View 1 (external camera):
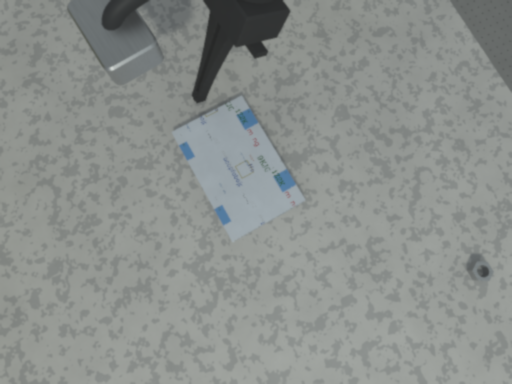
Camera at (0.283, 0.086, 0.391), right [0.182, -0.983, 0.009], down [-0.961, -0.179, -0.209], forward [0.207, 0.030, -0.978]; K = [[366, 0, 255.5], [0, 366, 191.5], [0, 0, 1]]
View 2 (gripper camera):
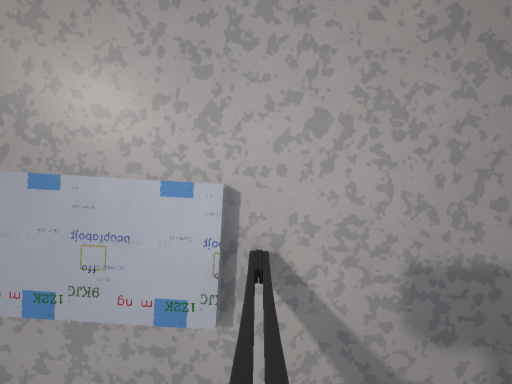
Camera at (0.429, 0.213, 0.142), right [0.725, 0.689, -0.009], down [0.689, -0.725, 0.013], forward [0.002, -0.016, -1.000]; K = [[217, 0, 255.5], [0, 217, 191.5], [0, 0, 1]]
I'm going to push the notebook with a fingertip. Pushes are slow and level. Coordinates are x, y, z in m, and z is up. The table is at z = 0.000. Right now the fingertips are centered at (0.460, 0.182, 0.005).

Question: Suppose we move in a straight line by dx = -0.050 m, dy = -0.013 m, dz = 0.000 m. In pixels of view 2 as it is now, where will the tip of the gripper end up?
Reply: (187, 218)

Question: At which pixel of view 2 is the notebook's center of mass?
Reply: (112, 247)

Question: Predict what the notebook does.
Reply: It slides, and turns counterclockwise by about 10° (seen from above).

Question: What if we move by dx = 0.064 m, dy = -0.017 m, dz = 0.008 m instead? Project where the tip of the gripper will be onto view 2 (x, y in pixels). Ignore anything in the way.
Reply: (316, 355)

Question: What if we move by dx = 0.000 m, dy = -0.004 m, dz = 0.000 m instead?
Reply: (254, 261)

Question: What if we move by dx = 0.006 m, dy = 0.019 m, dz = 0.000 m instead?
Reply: (286, 242)
